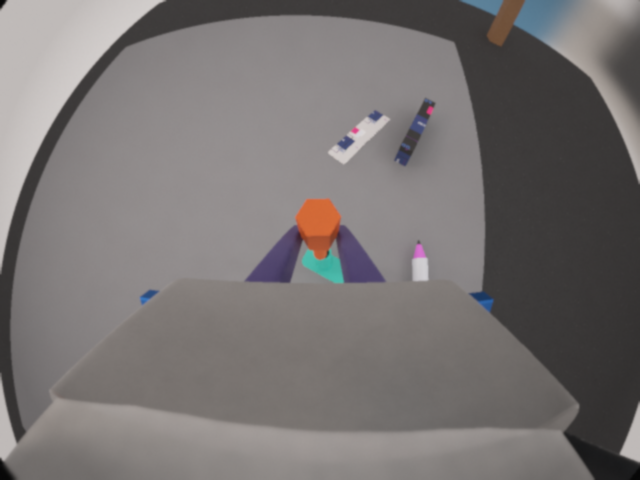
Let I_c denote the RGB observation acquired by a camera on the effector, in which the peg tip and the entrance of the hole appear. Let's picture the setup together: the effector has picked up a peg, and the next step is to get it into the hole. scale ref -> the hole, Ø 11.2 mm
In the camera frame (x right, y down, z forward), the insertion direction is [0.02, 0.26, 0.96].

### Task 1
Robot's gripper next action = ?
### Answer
Tilt the peg's top 2.4° toward the bottom of the picture, pivoting on its tip. Move the peg 2.3 mm right and 3.0 mm toward the top of the picture. Then slide it straight in.
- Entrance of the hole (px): [323, 252]
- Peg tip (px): [320, 253]
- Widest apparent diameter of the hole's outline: 13 px
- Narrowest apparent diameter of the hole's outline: 13 px
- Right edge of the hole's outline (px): [329, 252]
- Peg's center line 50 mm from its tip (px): [319, 235]
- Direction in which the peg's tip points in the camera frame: [0.00, 0.30, 0.95]
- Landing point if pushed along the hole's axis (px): [320, 255]
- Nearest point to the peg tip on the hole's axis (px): [323, 249]
